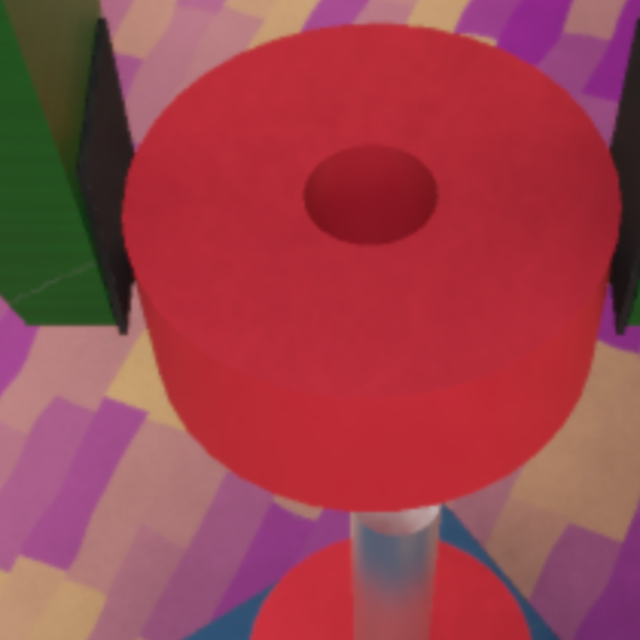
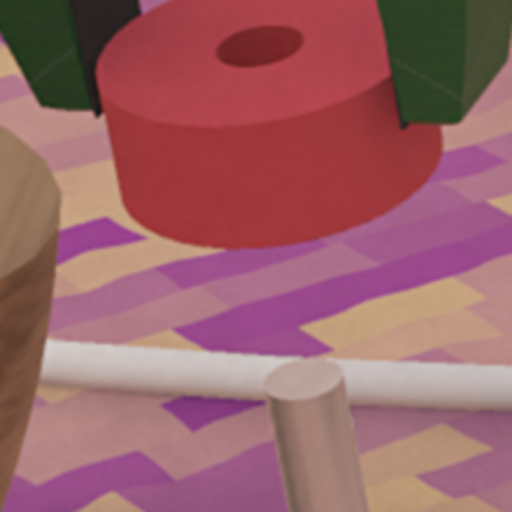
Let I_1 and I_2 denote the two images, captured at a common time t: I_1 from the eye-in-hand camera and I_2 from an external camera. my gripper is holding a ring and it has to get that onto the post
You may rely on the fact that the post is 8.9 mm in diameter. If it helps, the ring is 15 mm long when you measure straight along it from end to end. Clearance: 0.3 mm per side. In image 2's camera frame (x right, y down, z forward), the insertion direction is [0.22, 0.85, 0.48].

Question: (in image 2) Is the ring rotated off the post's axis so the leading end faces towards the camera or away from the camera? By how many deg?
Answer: away, 1°
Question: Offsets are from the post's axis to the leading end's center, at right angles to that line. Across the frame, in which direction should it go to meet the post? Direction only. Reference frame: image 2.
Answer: left
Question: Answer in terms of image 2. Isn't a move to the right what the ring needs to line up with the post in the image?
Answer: No
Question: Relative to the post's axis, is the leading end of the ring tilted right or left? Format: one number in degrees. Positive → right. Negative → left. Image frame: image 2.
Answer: -1
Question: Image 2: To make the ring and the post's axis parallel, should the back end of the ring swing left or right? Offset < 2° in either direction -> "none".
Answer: none
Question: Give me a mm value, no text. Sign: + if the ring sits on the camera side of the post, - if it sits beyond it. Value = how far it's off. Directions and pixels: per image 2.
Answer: 1.0
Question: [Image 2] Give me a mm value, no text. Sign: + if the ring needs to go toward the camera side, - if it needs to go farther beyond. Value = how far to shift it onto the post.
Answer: -1.0
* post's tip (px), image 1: [395, 495]
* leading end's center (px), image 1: [374, 325]
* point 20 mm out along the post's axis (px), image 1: [399, 373]
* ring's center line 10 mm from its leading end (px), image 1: [372, 240]
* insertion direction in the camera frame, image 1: [0.00, 0.48, 0.88]
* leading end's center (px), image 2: [280, 168]
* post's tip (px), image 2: [303, 378]
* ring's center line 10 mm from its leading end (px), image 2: [266, 86]
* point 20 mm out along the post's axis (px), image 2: [272, 220]
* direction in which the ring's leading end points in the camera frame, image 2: [0.21, 0.84, 0.50]
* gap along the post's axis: 26.5 mm
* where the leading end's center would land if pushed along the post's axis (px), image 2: [321, 379]
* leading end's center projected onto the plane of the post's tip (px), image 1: [373, 495]
